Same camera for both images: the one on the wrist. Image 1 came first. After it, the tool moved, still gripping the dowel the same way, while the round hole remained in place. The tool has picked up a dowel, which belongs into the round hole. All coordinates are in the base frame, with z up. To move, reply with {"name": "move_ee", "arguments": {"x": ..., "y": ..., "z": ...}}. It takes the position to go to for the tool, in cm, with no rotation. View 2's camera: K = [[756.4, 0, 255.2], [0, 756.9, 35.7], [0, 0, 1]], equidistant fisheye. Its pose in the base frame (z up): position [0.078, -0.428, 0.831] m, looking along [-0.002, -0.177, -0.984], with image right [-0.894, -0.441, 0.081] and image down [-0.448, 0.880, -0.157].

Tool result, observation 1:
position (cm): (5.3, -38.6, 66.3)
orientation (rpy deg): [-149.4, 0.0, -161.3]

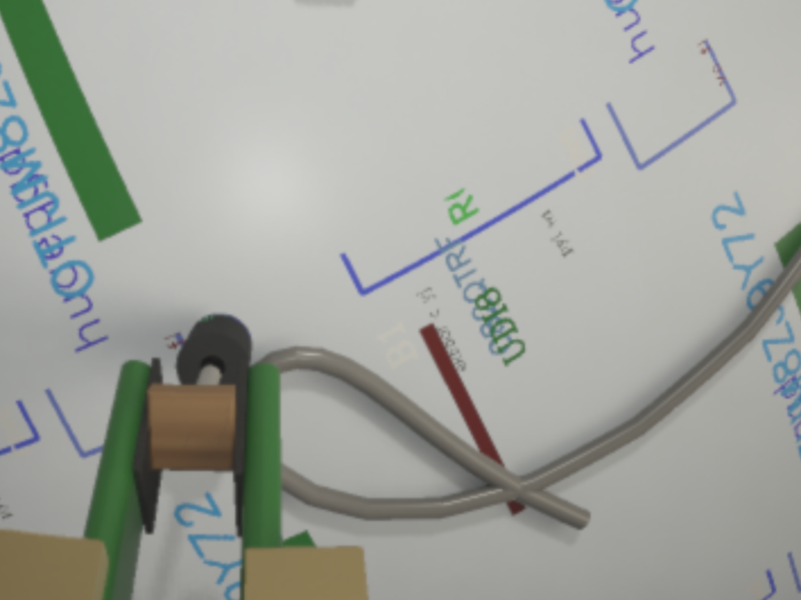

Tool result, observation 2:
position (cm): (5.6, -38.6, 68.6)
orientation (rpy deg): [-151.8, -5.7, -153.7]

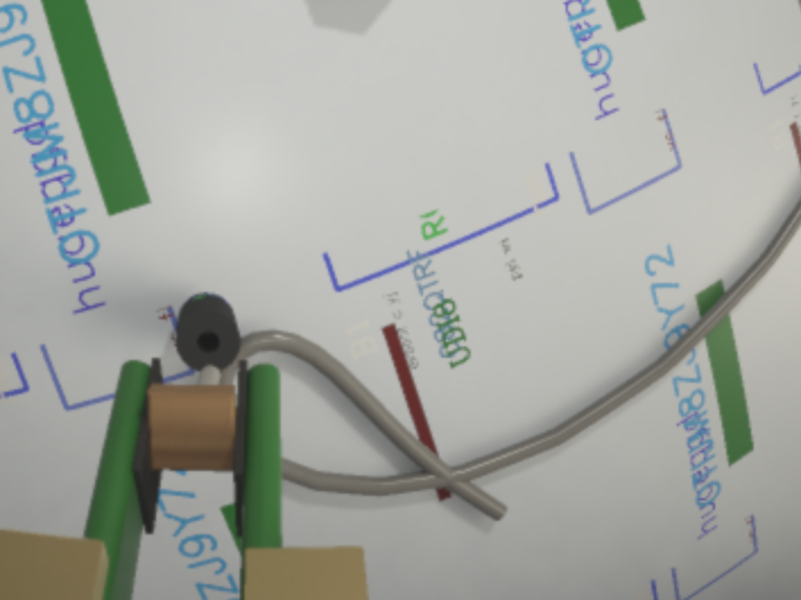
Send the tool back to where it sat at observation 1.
{"name": "move_ee", "arguments": {"x": 5.3, "y": -38.6, "z": 66.3}}
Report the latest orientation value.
[-151.8, -5.7, -153.7]
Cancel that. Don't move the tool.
{"name": "move_ee", "arguments": {"x": 5.6, "y": -38.6, "z": 68.6}}
